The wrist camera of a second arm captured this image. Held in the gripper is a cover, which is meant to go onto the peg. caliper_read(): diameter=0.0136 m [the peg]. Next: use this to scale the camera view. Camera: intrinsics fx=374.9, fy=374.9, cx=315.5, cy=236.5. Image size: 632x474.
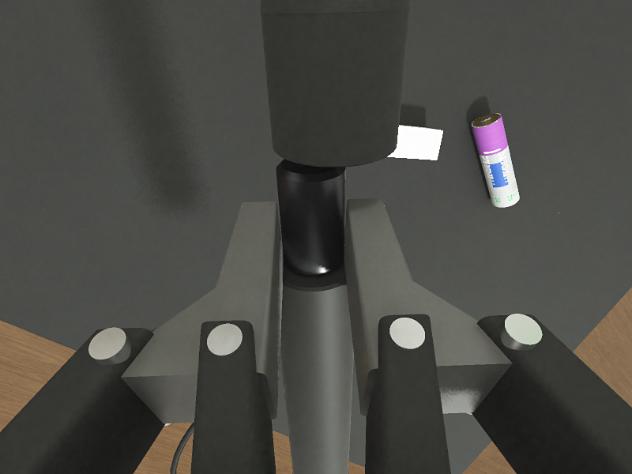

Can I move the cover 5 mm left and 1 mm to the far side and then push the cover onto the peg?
Yes. It's already straight, so go ahead.
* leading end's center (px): [334, 144]
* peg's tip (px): [310, 162]
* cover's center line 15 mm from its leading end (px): [334, 55]
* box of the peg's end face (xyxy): [281, 152, 340, 174]
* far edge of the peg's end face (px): [311, 152]
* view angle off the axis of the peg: 68.5°
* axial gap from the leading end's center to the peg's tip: 4 mm
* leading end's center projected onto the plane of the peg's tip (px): [334, 163]
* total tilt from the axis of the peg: 0.0°
